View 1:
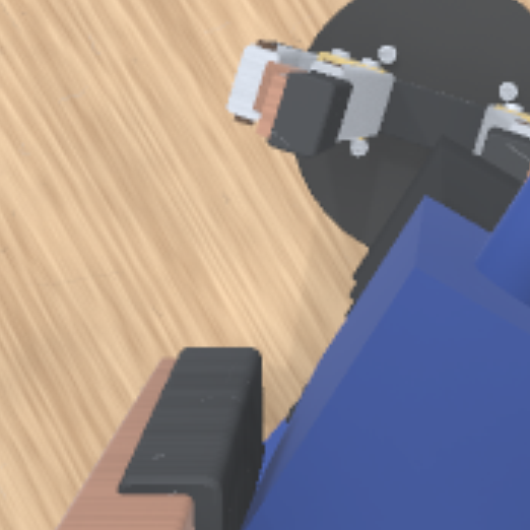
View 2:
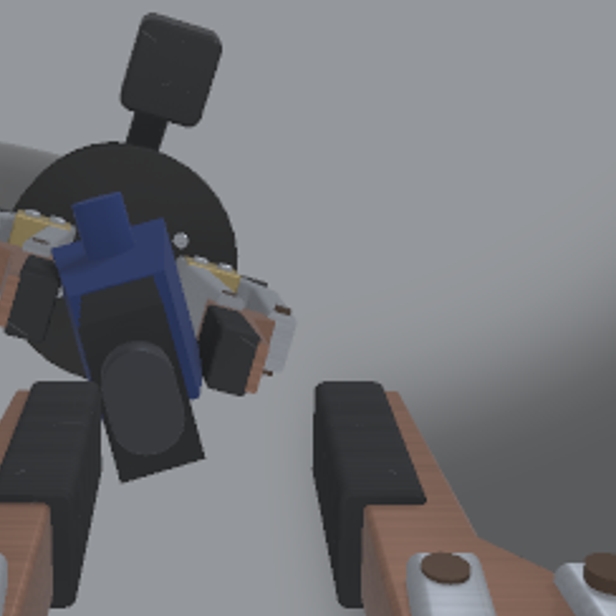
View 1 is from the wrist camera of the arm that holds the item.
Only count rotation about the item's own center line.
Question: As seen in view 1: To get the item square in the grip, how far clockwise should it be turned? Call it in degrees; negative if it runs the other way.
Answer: -31
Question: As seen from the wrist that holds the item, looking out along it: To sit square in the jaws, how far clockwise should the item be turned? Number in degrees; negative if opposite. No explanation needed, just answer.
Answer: -31
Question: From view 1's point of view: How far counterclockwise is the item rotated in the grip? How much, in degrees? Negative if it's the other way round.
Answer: -31
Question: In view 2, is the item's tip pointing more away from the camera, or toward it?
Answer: toward
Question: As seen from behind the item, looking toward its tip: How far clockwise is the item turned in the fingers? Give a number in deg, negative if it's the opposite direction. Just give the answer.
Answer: 31
